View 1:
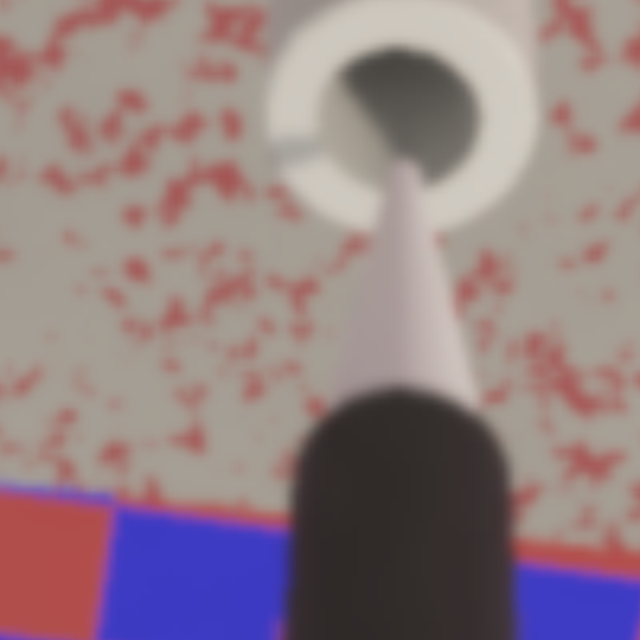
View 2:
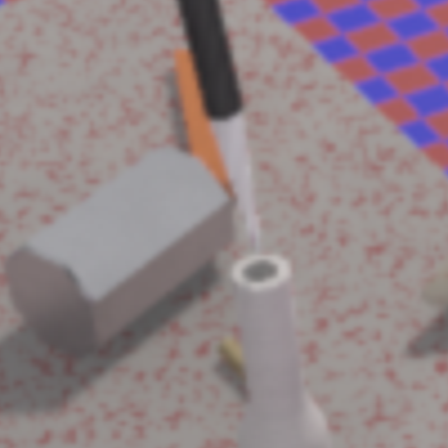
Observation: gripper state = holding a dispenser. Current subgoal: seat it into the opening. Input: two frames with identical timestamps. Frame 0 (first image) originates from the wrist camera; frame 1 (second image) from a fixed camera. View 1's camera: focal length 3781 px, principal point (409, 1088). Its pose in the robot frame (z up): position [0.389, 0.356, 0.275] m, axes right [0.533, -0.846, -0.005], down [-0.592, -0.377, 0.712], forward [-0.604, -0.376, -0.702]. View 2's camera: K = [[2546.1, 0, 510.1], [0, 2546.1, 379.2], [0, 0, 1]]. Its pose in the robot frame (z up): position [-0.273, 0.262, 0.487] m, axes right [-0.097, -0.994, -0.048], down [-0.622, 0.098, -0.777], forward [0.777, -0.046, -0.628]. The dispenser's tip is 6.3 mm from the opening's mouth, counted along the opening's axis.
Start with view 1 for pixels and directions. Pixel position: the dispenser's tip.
(402, 175)

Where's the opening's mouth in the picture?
(398, 120)

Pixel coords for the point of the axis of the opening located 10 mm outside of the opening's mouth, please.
(397, 214)

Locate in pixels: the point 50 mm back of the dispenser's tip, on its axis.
(401, 562)

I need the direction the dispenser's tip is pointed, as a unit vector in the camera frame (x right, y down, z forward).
[0.00, -0.56, 0.83]

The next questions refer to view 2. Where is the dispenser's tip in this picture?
(258, 251)

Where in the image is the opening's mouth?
(260, 271)

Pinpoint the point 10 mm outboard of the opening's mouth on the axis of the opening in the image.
(256, 241)

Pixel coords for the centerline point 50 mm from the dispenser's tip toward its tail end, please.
(217, 82)

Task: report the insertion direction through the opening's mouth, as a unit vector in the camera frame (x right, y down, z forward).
[0.05, 0.78, 0.63]

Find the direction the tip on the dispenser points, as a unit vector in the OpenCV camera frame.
[0.16, 0.86, 0.49]

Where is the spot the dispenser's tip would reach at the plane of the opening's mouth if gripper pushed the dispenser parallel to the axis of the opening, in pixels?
(260, 270)

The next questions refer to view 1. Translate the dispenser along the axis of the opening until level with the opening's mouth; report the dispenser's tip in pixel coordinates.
(403, 117)

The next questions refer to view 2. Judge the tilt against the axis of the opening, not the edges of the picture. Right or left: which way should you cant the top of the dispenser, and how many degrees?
Right, 5 degrees

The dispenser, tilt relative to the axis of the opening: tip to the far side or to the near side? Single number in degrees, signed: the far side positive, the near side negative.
-10

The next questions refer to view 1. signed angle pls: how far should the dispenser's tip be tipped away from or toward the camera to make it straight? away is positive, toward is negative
-11°

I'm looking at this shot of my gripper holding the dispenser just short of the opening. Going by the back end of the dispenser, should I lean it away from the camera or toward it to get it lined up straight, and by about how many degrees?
Away from the camera, 11°
